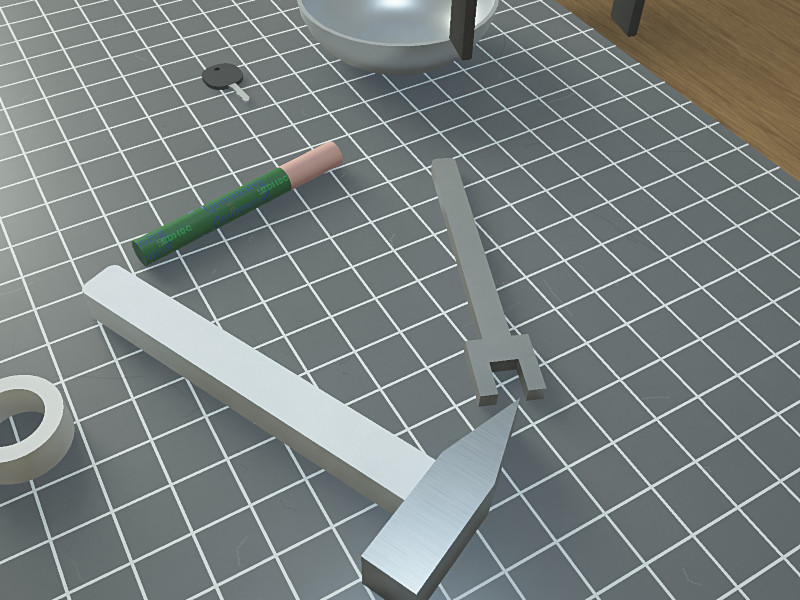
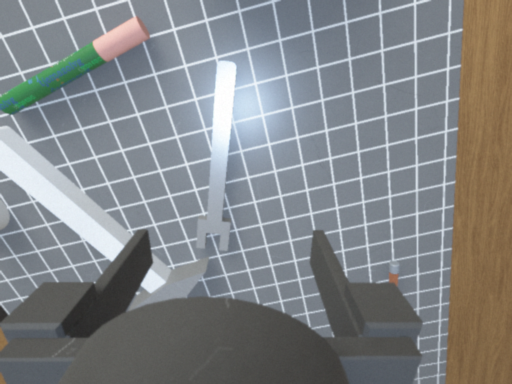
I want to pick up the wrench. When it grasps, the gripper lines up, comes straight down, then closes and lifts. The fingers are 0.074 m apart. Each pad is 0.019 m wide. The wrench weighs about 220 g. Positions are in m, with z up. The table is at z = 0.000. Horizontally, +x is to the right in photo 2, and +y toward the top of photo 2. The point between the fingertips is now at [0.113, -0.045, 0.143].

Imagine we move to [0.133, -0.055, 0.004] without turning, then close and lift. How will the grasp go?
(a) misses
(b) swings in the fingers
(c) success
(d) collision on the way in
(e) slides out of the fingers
d

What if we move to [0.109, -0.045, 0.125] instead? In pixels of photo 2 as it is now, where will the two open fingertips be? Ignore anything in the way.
[156, 225] and [295, 226]

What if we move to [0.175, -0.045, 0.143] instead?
[285, 245] and [441, 246]
